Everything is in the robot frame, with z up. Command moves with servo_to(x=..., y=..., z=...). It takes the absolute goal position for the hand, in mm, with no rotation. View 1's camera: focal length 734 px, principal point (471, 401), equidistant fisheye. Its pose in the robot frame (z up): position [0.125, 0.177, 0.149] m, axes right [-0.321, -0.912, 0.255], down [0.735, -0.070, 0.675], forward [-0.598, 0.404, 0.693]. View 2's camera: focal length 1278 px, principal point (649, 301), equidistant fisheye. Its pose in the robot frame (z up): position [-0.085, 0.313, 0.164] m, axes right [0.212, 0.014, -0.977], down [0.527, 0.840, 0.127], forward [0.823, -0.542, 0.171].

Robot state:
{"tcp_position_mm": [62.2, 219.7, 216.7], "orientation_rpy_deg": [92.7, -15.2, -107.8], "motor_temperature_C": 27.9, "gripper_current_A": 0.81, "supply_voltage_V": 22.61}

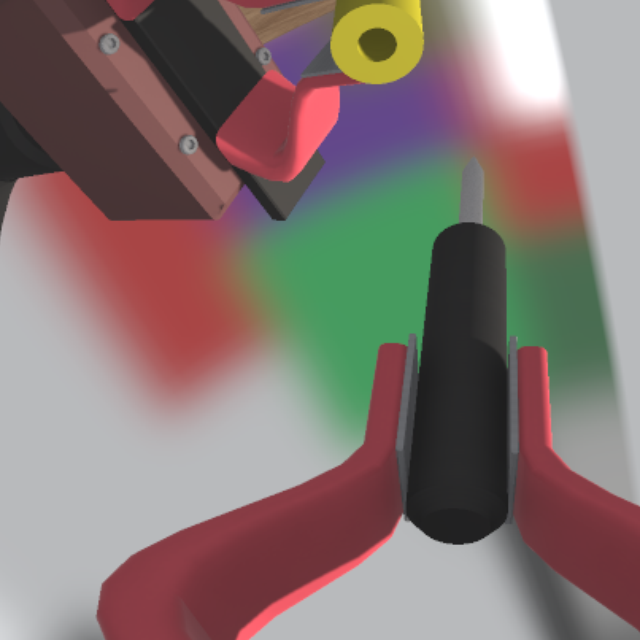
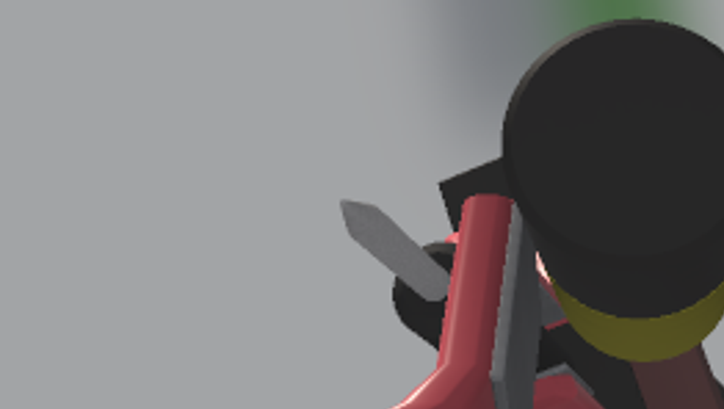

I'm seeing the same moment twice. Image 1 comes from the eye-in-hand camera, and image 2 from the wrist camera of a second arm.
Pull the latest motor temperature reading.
27.9 C
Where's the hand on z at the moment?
216.7
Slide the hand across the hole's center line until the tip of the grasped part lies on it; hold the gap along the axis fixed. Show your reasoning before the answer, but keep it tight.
Now at [62.2, 219.7, 216.7]
Move by [8.8, 7.8, -28.6]
x: 62.2 + 8.8 = 71.0
y: 219.7 + 7.8 = 227.5
z: 216.7 - 28.6 = 188.1
=> servo_to(x=71.0, y=227.5, z=188.1)
